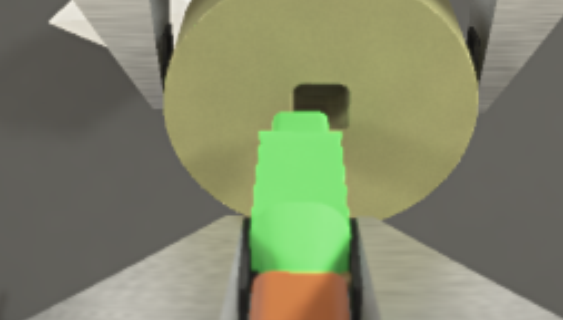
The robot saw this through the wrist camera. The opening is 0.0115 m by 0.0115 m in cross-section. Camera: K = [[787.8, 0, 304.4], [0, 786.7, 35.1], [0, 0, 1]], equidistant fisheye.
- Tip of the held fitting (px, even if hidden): [300, 135]
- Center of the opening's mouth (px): [320, 108]
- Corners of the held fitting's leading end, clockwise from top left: [274, 111], [326, 112], [325, 157], [274, 157]
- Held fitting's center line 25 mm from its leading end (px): [299, 201]
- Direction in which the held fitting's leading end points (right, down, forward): [0.00, -0.34, 0.94]
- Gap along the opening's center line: 5.1 mm
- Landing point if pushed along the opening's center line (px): [300, 120]
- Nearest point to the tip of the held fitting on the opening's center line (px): [321, 123]

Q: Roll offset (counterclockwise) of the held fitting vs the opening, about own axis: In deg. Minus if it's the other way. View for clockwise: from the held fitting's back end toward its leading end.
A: 0

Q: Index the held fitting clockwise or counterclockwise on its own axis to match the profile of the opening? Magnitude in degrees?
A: 0 degrees

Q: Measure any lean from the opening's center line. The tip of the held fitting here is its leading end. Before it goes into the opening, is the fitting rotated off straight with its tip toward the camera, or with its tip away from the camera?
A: It's rotated with its tip away from the camera.

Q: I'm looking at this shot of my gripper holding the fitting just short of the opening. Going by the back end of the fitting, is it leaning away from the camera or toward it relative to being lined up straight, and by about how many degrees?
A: Toward the camera, 9°

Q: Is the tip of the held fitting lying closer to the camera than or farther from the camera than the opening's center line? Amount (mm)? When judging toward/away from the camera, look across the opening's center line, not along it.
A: 2.9 mm farther

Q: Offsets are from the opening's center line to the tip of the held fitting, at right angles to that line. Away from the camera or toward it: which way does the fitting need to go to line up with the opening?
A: toward

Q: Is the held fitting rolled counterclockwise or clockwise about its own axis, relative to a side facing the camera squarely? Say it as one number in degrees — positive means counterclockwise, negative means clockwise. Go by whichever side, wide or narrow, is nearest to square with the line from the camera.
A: 0

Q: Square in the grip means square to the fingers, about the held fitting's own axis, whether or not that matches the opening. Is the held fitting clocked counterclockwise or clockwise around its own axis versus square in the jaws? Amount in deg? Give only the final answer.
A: 0 degrees
